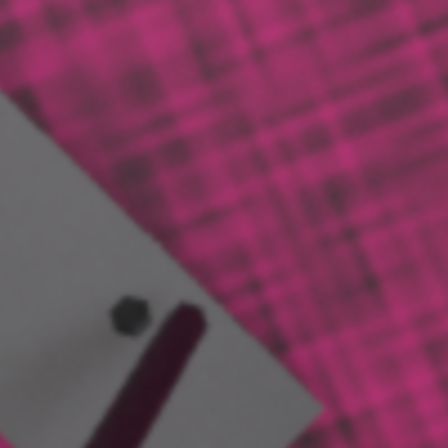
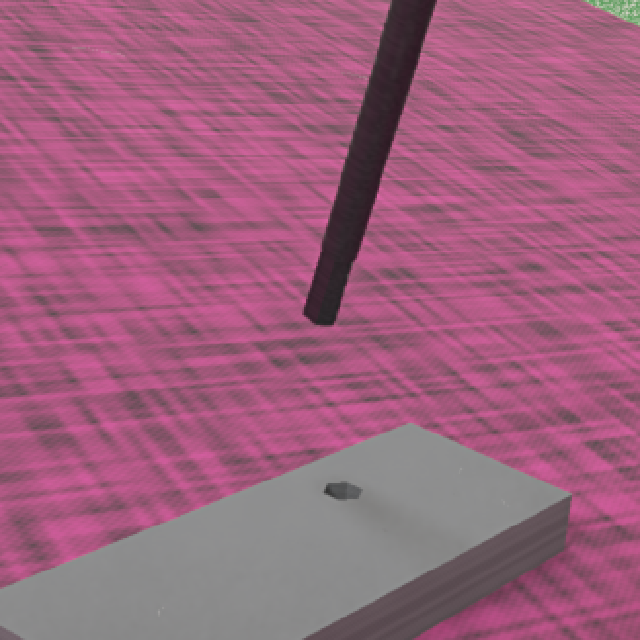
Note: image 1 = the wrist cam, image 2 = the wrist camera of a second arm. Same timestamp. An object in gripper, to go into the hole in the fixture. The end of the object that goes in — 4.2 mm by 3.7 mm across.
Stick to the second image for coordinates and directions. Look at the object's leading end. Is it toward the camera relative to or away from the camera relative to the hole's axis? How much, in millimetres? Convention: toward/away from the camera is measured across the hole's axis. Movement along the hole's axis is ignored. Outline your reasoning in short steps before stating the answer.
Tip at (319,316), hole at (342,491)
Gap along the axis ≈ 21.5 mm
Pushed straight in, it lands at (312,476)
Its miss has a component of 12.7 px away from the camera
Scale that way ≈ 3.7 px/mm
Offset = 12.7 / 3.7 = 3.4 mm
So: 3.4 mm away
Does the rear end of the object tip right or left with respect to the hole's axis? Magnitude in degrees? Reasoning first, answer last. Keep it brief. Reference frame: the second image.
Tip at (319,316)
30 mm back along its center line: (383,104)
If it were straight, that would be at (332,58)
The difference has a component of 53.3 px right
At about 9.65 px/mm, that's 53.3 / 9.65 = 5.5 mm
Its rear end leans asin(5.5 / 30) = 11° that way, so its tip points left
So: 11° right
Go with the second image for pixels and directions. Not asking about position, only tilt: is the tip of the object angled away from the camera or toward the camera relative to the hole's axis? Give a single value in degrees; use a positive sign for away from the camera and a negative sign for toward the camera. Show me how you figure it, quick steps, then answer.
If it were straight, the object would be seen about 68° from end-on
It's seen about 51° from end-on
Its rear end leans 68 - 51 = 17° toward the camera, so its tip points away from the camera
So: 17
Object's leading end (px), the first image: (188,319)
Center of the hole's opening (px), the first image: (131,316)
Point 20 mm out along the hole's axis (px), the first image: (150,351)
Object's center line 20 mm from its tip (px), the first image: (146,390)
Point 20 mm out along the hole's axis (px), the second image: (351,342)
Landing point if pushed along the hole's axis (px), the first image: (164,284)
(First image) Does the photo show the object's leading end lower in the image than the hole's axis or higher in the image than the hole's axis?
Higher
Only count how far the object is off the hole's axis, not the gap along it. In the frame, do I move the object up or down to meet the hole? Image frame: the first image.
down
